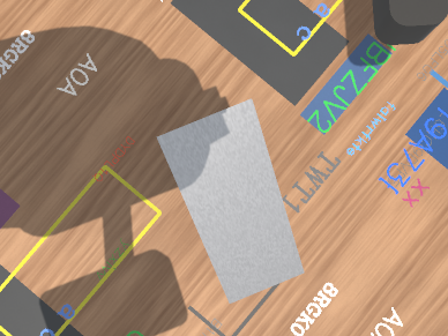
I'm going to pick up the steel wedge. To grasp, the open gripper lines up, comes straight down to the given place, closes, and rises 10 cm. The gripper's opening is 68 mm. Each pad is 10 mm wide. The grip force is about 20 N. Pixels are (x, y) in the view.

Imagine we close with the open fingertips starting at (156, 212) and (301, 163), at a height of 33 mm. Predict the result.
It's held firmly, and lifts cleanly.
